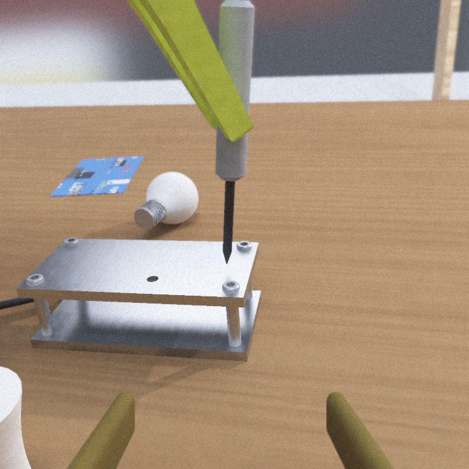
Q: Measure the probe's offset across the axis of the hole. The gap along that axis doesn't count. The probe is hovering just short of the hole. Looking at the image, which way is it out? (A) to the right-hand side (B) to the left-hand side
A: A
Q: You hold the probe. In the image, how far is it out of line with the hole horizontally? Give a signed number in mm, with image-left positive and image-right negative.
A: -30 mm
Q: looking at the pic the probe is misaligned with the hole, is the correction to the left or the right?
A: to the left
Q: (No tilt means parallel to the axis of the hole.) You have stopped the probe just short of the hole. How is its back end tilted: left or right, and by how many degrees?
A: Right, 6°
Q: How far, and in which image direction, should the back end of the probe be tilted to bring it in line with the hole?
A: 6° to the left
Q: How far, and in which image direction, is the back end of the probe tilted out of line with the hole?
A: 6° to the right
